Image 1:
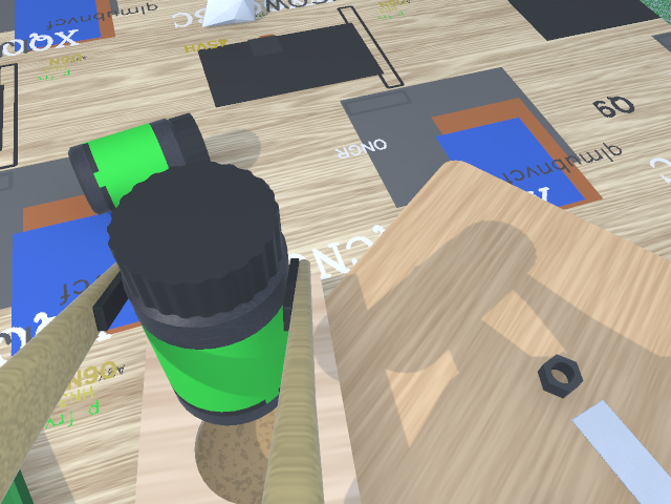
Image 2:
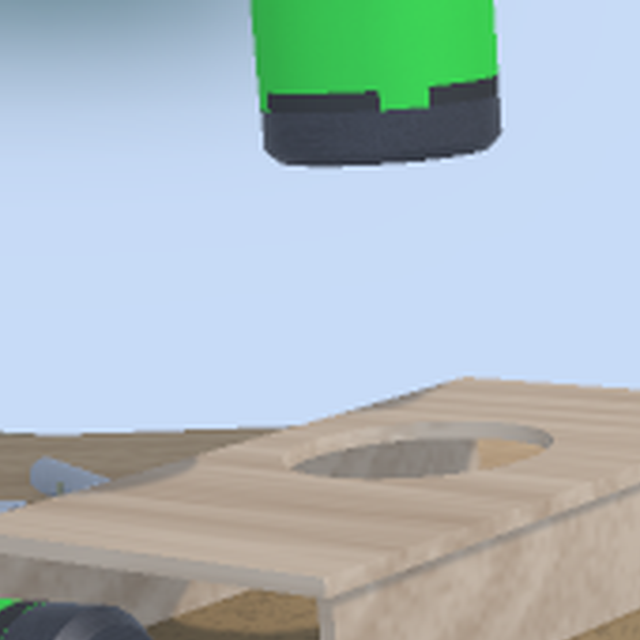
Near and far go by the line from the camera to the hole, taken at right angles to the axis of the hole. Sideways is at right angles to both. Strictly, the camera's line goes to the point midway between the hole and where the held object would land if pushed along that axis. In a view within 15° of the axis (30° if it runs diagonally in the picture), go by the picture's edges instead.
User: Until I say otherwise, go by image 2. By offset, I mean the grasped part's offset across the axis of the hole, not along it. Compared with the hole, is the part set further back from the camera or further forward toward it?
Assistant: Further forward

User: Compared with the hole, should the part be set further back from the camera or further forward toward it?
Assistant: Further back

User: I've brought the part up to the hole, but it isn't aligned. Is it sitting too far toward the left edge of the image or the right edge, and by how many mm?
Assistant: The left edge, 2 mm
